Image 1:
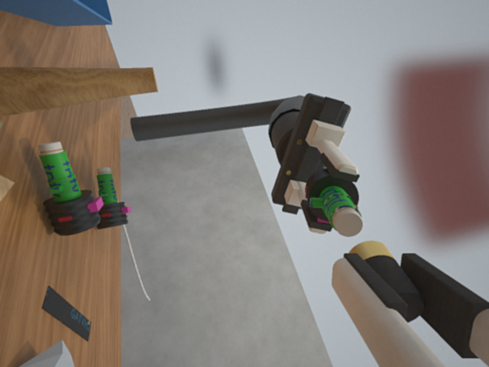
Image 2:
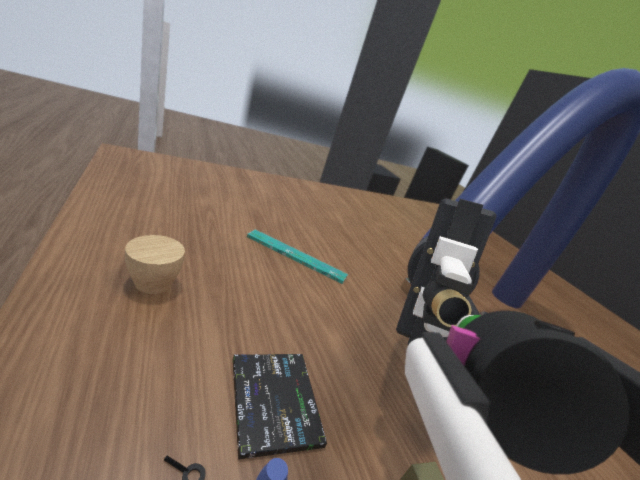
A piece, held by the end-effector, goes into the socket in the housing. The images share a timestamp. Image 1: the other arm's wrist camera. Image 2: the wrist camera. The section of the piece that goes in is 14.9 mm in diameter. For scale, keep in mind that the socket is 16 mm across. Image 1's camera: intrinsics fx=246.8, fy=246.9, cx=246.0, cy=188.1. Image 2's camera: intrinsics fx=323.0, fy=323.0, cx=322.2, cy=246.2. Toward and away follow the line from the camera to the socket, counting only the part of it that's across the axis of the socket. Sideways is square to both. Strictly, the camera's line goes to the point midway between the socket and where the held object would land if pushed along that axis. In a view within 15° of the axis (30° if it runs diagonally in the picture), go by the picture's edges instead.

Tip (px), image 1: (349, 225)
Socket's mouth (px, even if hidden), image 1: (367, 255)
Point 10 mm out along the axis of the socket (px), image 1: (358, 241)
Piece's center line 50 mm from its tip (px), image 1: (332, 197)
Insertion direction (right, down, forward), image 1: [0.00, 0.48, -0.88]
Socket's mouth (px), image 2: (453, 311)
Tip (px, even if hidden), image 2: (472, 330)
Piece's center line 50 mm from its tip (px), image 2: (512, 369)
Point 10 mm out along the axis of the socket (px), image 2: (461, 318)
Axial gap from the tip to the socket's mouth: 23.3 mm
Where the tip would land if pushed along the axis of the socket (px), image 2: (454, 311)
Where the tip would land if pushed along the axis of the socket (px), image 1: (367, 255)
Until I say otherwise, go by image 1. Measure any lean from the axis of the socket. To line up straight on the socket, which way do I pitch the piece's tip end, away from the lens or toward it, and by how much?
Away from the lens, 15°
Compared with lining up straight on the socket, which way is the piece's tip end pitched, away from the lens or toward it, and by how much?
Toward the lens, 15°
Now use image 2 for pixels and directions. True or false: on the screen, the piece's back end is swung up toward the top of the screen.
True
